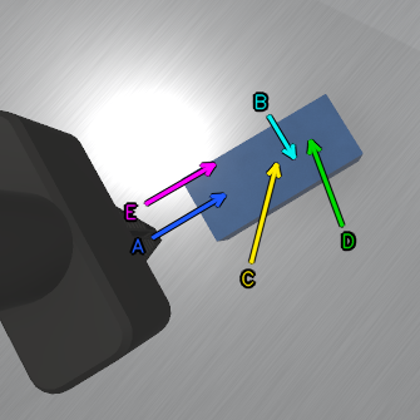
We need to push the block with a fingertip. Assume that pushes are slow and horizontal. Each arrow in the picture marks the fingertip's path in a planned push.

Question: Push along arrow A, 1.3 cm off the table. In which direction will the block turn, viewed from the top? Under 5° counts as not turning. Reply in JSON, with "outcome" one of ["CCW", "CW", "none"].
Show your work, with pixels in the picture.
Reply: The push goes from [153, 237] to [223, 195].
In the picture, it goes mostly right.
The center of mass is at [275, 169].
The push's line passes through the center of mass.
Pushing right, through the center of mass, slides it with almost no turn.
Answer: {"outcome": "none"}
